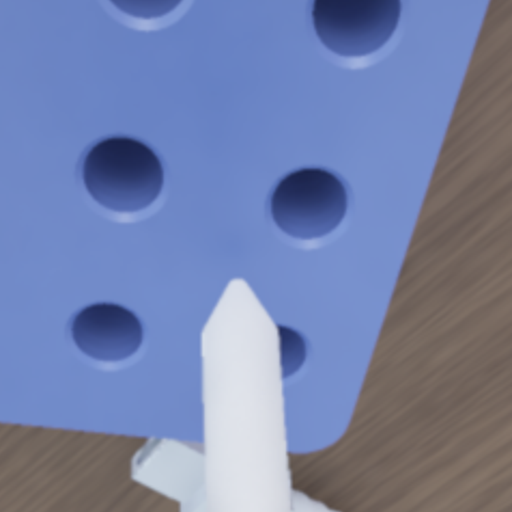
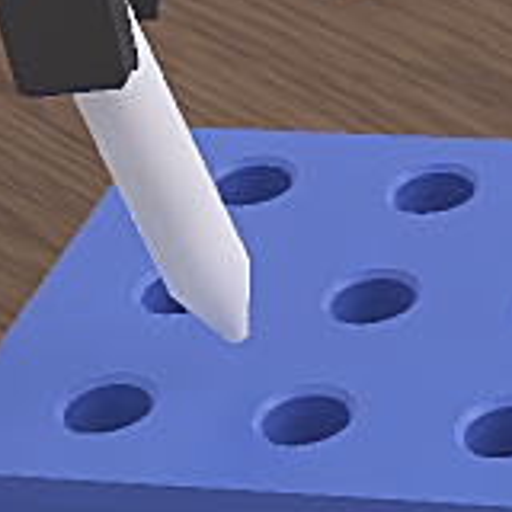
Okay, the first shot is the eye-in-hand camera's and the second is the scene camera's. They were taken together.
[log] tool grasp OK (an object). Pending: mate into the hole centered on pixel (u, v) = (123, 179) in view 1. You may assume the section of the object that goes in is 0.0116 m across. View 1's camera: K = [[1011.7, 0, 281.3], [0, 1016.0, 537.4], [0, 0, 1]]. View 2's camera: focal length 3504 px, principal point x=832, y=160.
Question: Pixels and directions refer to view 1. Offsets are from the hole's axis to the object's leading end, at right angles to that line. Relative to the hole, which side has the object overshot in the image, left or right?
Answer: Right
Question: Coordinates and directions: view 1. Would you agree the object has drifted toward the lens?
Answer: No
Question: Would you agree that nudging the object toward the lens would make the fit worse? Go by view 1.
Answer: No
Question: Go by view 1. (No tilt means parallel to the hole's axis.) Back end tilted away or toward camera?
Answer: away
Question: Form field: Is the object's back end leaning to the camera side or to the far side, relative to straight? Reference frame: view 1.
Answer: The back end leans 12.8° to the far side.
